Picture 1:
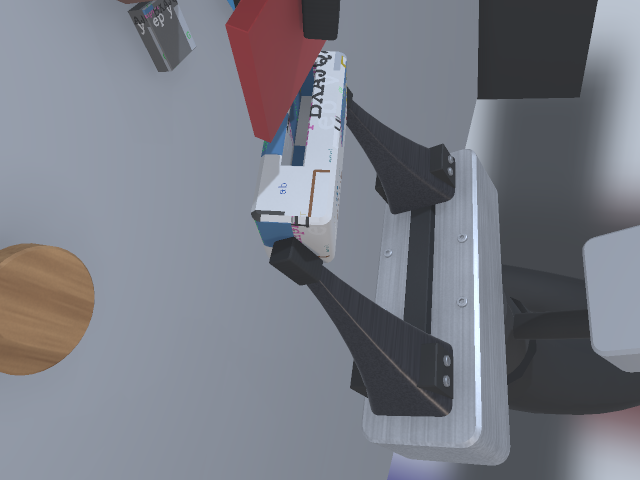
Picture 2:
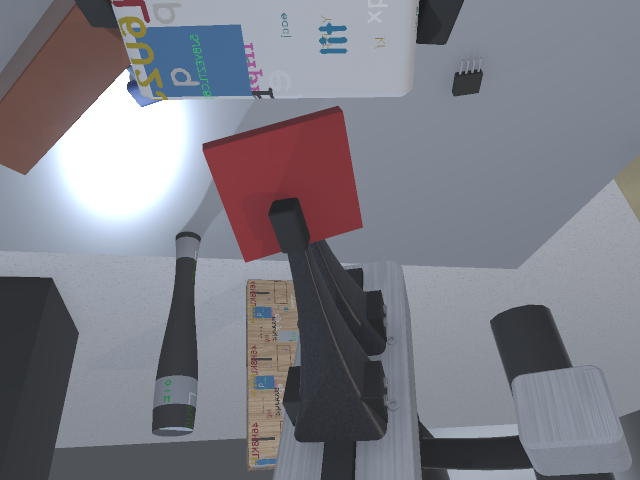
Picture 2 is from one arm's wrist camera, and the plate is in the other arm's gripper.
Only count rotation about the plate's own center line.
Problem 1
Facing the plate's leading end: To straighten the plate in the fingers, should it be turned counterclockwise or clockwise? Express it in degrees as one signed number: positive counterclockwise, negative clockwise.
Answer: -19.1
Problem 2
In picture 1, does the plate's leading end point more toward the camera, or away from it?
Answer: away
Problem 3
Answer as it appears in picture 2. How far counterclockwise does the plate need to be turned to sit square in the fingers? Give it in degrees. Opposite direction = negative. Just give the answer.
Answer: -19.1
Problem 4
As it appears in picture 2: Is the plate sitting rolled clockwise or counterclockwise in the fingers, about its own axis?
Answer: counterclockwise
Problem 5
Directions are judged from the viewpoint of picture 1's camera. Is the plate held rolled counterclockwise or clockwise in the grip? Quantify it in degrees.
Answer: 19.1° clockwise
